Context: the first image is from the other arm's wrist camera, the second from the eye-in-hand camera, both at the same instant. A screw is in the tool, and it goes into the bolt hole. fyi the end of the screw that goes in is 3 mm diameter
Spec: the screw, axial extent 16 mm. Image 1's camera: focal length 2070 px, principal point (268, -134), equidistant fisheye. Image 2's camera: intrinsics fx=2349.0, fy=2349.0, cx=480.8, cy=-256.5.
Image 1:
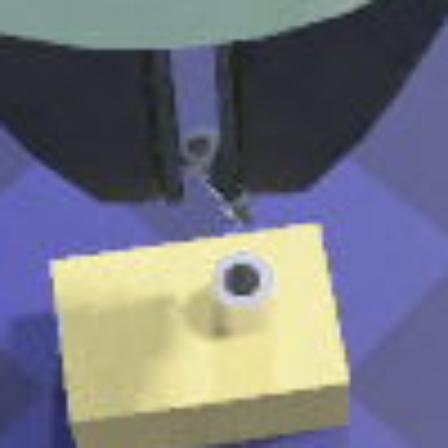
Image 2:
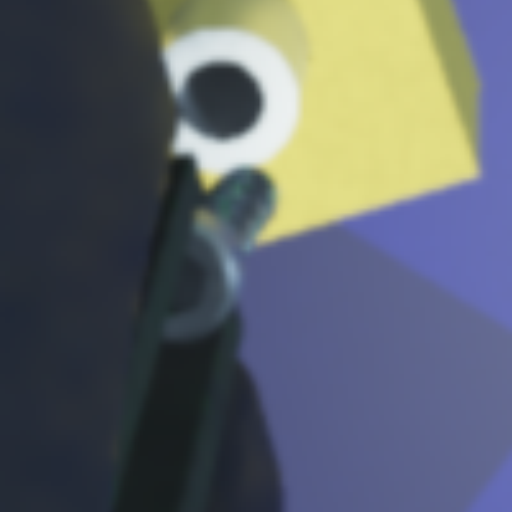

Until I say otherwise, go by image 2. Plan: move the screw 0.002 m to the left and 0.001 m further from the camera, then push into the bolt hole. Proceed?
No. Swing the screw's rear end 7 deg to the right and 12 deg further from the camera, pivoting on its tip. Then make that move, and slide it straight in.
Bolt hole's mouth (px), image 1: (241, 279)
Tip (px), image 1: (241, 215)
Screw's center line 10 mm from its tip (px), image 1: (215, 174)
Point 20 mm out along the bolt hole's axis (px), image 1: (236, 196)
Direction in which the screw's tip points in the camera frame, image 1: [0.26, 0.57, 0.78]
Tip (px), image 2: (247, 197)
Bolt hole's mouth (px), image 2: (221, 100)
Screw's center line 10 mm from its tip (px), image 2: (205, 245)
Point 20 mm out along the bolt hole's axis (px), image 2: (164, 291)
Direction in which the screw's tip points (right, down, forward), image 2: [0.07, 0.00, 1.00]
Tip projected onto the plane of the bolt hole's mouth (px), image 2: (270, 99)
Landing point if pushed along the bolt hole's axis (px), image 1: (244, 261)
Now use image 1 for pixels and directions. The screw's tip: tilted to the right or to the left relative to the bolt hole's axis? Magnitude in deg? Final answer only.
14 deg right
